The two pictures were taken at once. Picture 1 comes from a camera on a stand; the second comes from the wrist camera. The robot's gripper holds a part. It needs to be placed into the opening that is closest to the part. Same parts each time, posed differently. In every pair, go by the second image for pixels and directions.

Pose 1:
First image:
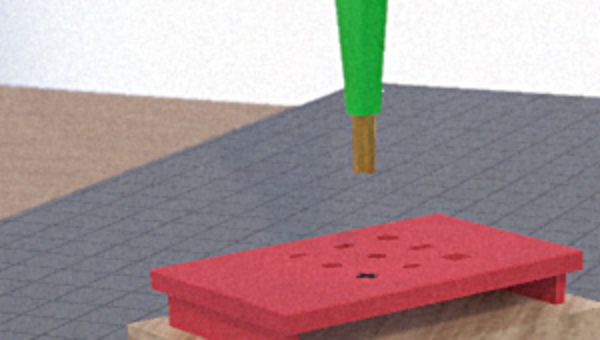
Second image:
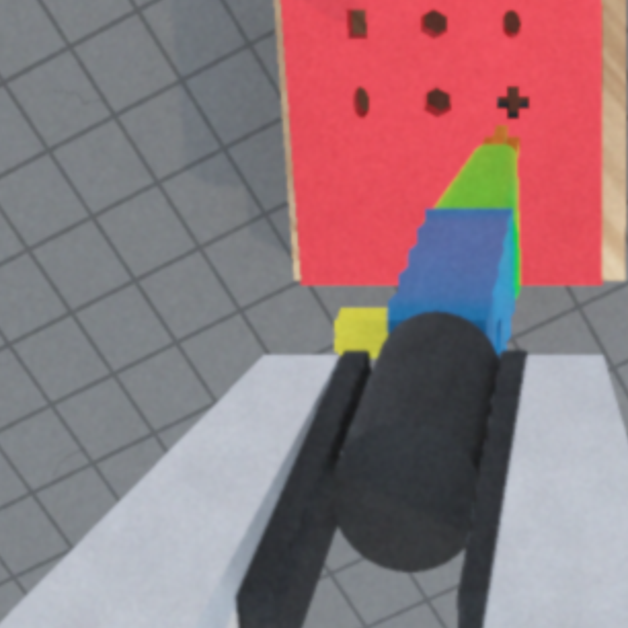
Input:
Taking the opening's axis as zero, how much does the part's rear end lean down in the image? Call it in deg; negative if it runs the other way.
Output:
0

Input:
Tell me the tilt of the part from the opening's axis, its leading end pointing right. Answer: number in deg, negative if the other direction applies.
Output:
0

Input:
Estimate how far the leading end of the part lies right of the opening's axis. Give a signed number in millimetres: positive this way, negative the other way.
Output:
0

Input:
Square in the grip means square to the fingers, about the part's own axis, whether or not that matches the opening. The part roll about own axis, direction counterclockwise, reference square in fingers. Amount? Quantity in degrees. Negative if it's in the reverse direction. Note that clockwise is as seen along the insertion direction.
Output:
0

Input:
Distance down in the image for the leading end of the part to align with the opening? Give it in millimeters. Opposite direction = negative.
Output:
0

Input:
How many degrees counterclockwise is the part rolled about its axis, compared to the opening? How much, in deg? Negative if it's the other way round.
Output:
0

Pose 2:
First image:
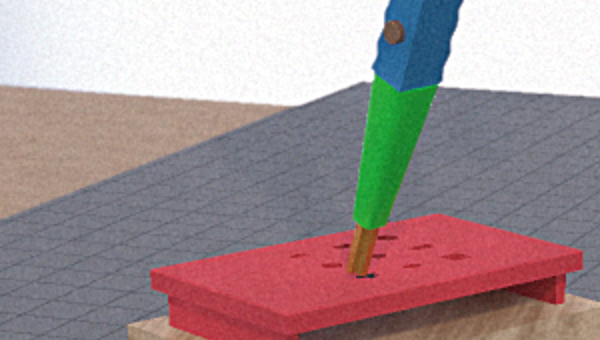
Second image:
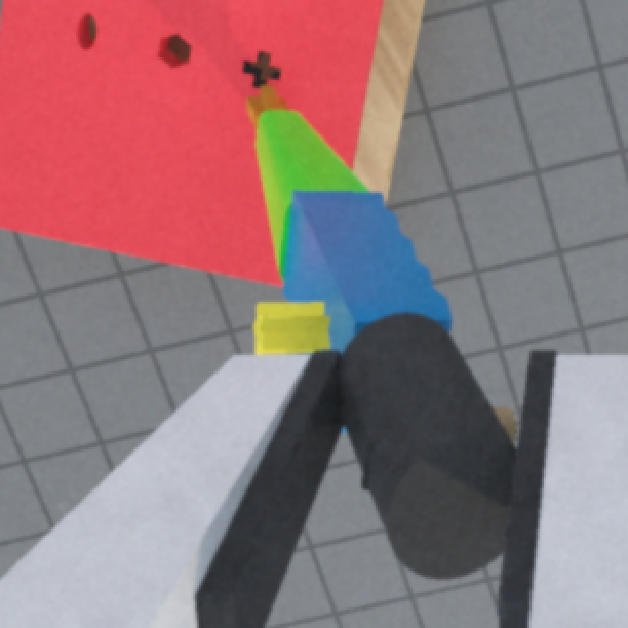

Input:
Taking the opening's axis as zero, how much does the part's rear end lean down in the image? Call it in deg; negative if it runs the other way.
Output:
5

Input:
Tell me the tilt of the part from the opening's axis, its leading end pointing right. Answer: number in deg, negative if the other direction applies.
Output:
-22

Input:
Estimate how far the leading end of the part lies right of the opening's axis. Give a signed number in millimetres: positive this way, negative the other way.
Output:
1

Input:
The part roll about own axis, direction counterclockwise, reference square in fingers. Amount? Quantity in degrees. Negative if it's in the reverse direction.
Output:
-11

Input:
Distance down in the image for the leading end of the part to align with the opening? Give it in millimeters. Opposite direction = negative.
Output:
-4

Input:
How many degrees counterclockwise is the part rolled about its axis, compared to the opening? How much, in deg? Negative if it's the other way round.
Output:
3
